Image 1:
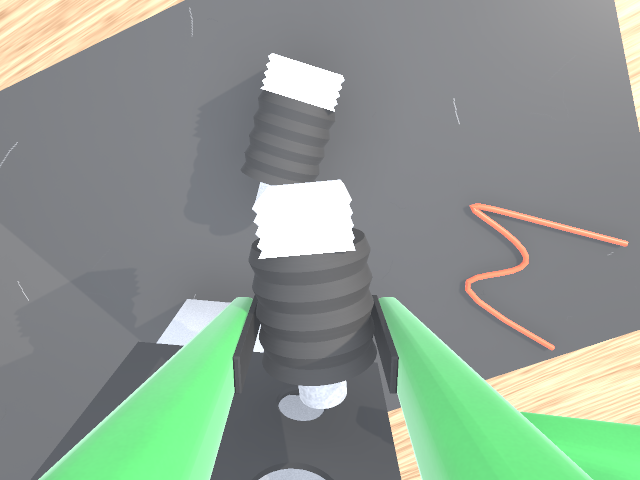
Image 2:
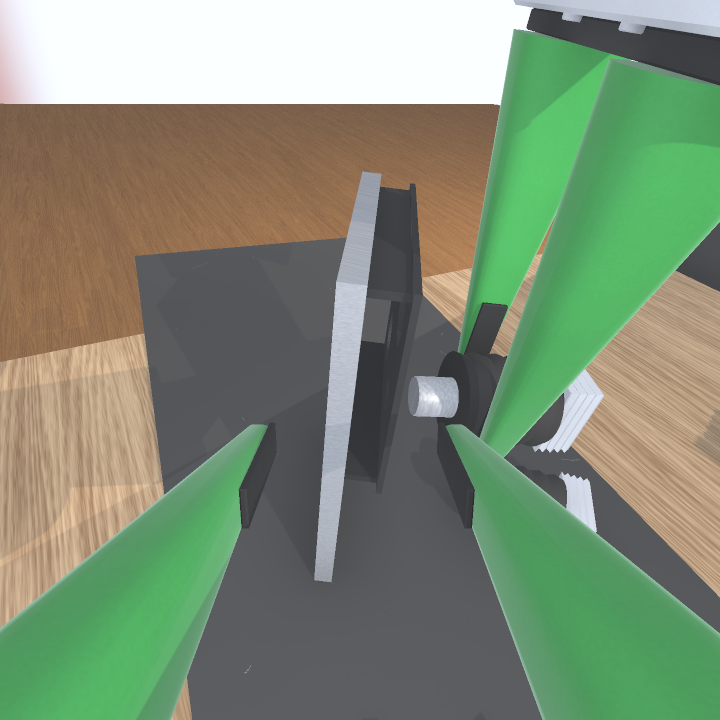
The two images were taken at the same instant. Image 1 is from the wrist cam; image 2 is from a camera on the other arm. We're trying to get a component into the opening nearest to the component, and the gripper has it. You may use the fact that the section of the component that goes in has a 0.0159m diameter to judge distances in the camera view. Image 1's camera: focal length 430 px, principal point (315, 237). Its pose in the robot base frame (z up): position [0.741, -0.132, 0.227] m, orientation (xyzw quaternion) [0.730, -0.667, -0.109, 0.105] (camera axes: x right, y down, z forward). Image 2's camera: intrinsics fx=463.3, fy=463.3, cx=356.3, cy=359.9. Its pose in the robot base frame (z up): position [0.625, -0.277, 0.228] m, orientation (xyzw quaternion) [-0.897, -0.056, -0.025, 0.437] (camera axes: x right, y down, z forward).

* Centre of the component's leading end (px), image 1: (323, 394)
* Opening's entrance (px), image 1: (301, 402)
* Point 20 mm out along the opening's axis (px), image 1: (306, 352)
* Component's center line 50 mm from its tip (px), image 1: (309, 251)
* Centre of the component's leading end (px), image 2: (413, 395)
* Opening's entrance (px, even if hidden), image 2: (392, 390)
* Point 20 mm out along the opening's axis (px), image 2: (441, 396)
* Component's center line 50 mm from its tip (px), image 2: (530, 400)
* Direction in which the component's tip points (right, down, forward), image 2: [-0.98, -0.05, -0.17]
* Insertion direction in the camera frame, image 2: [-0.99, -0.12, 0.00]
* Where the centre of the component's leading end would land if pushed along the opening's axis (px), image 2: (394, 393)
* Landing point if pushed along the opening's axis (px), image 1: (321, 413)
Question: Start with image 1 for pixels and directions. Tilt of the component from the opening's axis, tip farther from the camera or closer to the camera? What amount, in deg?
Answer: Closer, 3 degrees
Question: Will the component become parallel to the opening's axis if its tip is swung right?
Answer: No
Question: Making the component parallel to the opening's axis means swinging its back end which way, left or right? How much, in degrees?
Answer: Right, 10 degrees
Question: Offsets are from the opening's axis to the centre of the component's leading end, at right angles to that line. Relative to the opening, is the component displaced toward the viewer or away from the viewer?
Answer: Toward the viewer
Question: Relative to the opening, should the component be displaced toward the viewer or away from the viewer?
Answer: Away from the viewer
